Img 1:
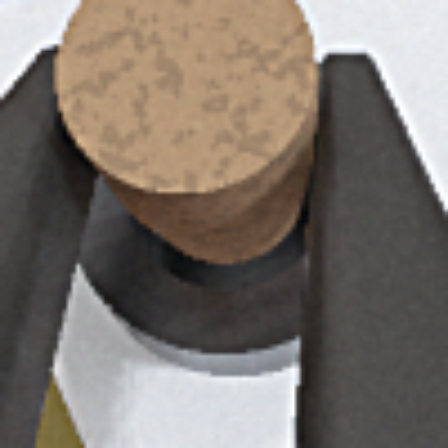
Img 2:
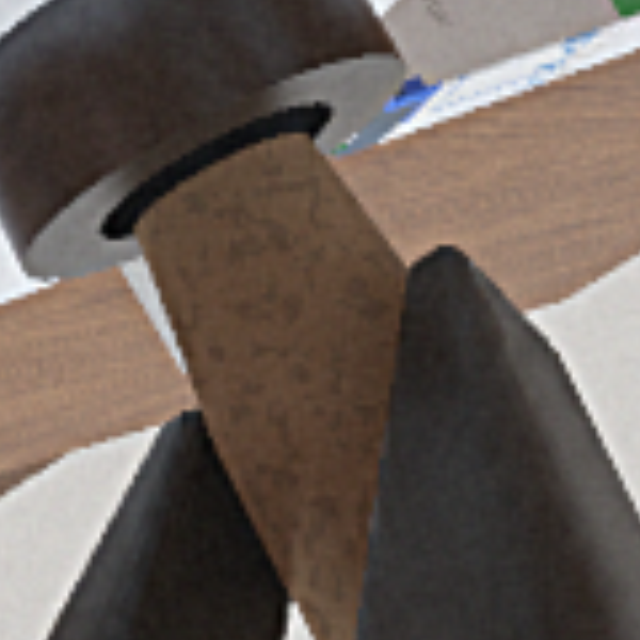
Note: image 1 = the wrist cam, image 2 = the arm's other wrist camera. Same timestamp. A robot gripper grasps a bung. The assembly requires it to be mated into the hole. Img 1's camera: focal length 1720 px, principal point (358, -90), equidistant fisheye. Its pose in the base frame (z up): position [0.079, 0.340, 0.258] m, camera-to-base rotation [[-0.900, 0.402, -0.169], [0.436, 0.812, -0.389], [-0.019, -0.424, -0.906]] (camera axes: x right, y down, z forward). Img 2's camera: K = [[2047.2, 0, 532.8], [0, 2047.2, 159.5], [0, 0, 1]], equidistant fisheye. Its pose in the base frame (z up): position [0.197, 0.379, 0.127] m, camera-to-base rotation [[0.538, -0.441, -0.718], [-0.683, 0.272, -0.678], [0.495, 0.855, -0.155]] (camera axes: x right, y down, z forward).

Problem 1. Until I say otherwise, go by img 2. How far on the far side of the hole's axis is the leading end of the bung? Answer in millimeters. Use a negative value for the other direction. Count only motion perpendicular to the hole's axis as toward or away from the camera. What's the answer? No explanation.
0.0
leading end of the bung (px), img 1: (226, 189)
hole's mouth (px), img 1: (226, 192)
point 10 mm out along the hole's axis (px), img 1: (217, 163)
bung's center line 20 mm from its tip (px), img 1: (205, 128)
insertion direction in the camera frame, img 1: [0.02, 0.42, 0.91]
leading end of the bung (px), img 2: (223, 185)
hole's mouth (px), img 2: (217, 172)
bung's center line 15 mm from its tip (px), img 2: (317, 358)
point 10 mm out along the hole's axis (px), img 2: (279, 287)
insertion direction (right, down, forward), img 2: [-0.49, -0.86, 0.16]
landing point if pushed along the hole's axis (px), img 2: (216, 173)
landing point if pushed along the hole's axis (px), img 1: (227, 192)
